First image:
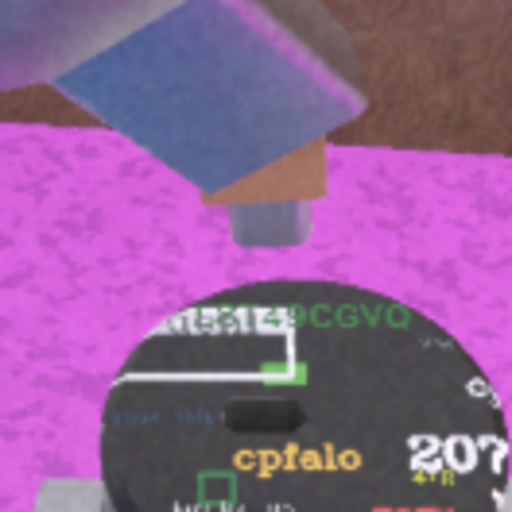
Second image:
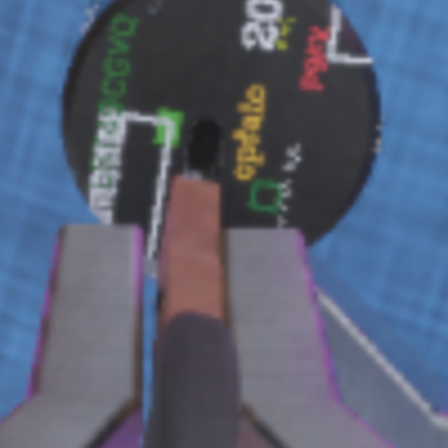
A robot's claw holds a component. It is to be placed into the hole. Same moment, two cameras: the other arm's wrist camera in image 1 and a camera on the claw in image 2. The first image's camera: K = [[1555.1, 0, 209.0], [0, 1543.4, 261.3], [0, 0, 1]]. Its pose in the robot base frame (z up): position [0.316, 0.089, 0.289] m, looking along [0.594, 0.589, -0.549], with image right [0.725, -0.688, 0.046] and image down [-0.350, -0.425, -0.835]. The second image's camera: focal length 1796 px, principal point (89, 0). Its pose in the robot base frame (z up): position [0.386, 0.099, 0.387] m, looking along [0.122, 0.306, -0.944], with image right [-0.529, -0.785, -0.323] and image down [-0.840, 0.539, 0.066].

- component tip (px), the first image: (272, 234)
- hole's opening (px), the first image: (263, 414)
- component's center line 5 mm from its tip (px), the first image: (265, 187)
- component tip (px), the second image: (188, 200)
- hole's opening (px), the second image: (204, 150)
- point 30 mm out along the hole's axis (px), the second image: (209, 235)
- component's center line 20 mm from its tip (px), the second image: (186, 294)
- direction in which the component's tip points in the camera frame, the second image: [0.06, -0.27, 0.96]
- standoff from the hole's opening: 20.2 mm
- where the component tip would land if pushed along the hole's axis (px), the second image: (187, 147)
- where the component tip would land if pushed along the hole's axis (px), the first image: (264, 396)
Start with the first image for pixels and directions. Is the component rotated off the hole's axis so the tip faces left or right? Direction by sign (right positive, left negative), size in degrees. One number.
7
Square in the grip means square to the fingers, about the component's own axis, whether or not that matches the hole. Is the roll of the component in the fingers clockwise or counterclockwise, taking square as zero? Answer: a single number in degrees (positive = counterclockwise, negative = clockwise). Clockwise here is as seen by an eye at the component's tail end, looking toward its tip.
-8
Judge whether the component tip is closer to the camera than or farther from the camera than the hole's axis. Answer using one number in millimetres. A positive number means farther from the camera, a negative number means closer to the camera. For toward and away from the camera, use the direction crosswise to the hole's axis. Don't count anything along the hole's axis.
1.8
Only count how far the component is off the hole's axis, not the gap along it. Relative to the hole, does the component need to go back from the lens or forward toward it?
Forward toward the lens, 1.8 mm.
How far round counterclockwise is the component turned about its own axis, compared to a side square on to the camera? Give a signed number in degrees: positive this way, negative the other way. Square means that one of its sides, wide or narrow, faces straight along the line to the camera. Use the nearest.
-5
